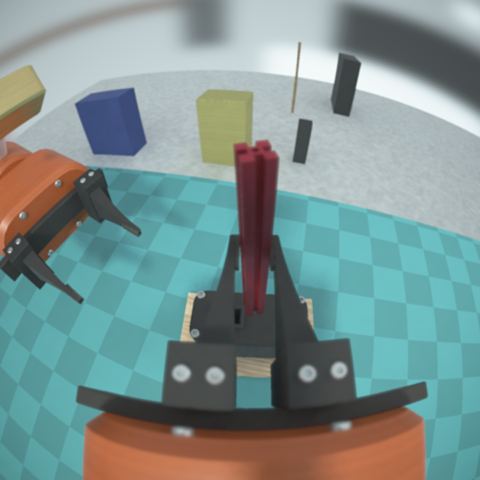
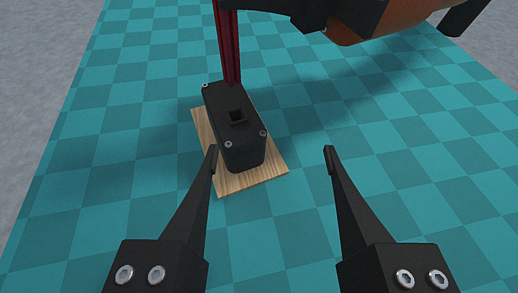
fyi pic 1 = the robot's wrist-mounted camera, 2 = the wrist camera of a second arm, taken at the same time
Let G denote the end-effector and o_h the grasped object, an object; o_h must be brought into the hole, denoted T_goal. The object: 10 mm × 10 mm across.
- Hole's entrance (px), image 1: (232, 315)
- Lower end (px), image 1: (253, 307)
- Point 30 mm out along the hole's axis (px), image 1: (230, 298)
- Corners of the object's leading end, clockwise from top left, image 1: (243, 302), (259, 298), (263, 313), (247, 317)
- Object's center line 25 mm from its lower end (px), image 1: (253, 289)
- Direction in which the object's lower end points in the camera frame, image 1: [0.04, 0.63, 0.78]
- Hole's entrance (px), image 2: (236, 114)
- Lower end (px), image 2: (232, 81)
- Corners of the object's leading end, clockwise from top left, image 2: (223, 80), (234, 75), (241, 82), (231, 87)
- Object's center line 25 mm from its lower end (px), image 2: (229, 53)
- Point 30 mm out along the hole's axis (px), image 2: (233, 88)
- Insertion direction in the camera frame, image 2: [-0.03, 0.54, 0.84]
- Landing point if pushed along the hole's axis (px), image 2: (234, 103)
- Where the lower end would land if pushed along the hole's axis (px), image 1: (251, 320)
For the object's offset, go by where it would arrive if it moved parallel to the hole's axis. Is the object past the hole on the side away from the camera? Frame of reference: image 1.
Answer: No
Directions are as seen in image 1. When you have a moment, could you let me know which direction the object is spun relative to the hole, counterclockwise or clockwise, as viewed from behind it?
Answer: Counterclockwise
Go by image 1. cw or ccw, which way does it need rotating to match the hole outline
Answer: cw
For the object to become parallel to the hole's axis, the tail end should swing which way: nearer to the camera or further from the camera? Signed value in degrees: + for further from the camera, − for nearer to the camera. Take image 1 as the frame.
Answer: -1
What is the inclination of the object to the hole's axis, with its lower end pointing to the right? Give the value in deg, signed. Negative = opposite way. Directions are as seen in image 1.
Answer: +2
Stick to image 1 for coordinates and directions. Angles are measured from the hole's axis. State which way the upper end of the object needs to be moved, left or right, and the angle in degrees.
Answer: Right, 2 degrees
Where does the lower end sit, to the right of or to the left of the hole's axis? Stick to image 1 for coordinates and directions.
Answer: Right
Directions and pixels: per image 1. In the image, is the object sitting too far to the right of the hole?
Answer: Yes
